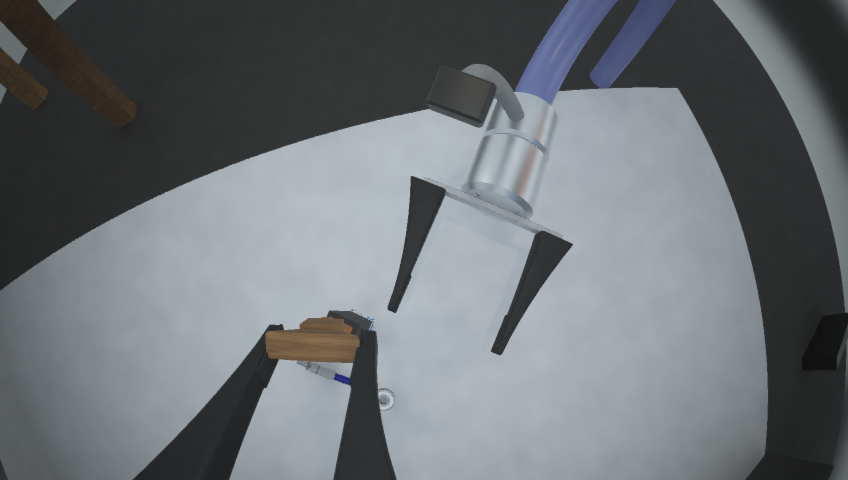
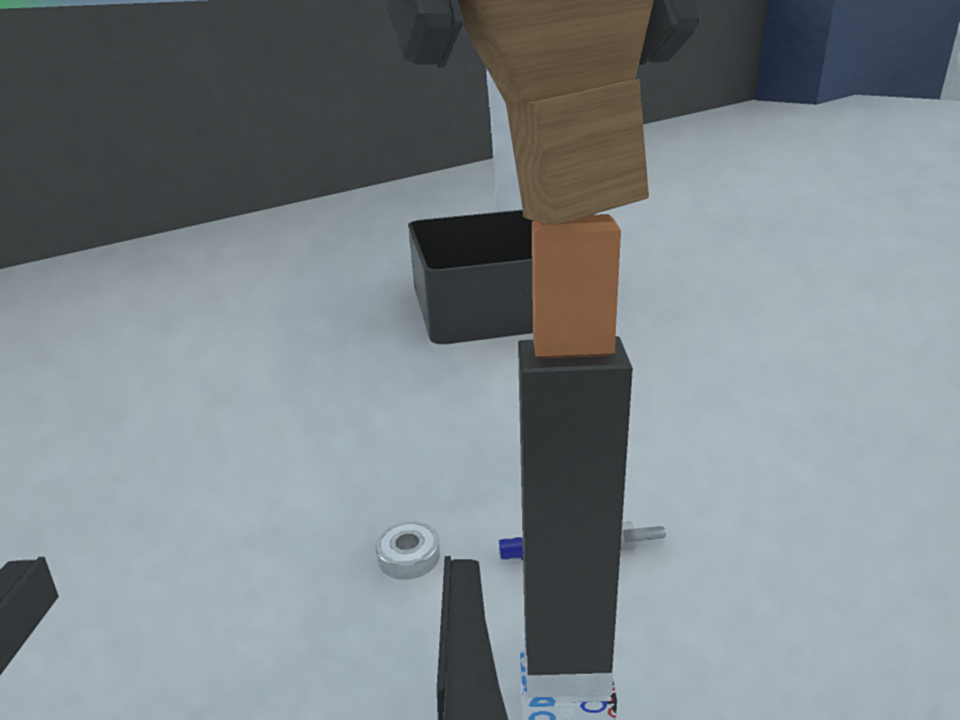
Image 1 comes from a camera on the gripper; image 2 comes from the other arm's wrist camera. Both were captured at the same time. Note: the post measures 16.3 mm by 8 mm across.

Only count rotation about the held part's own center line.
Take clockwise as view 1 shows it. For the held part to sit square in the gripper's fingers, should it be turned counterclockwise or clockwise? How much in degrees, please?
counterclockwise, 1°
